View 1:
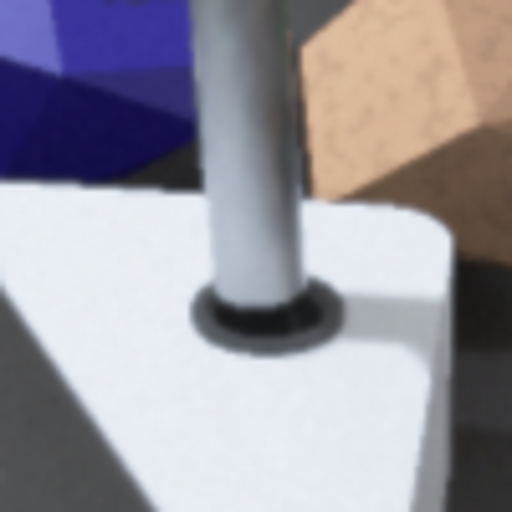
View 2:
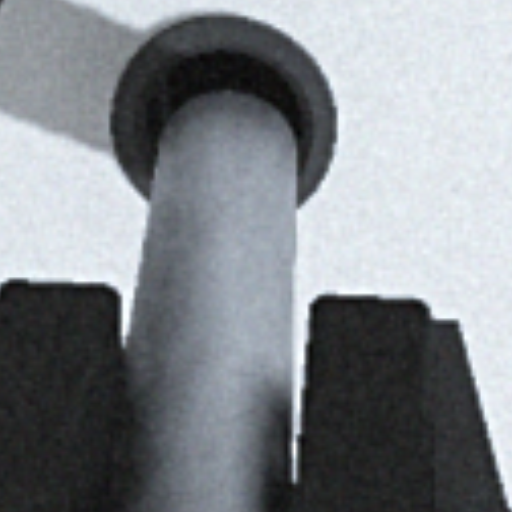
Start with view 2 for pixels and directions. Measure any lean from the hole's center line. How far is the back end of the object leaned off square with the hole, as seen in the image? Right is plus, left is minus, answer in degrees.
2°

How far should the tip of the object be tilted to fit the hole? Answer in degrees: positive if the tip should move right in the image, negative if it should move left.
+2°

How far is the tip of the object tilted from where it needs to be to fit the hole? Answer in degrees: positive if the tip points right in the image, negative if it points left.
-2°

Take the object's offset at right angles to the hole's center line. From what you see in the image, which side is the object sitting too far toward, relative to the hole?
The right

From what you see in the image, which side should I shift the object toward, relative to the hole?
The left

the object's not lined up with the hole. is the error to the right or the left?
to the right

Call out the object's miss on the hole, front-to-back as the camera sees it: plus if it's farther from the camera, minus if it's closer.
+1 mm

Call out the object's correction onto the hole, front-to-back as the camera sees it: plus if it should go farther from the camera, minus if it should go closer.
-1 mm
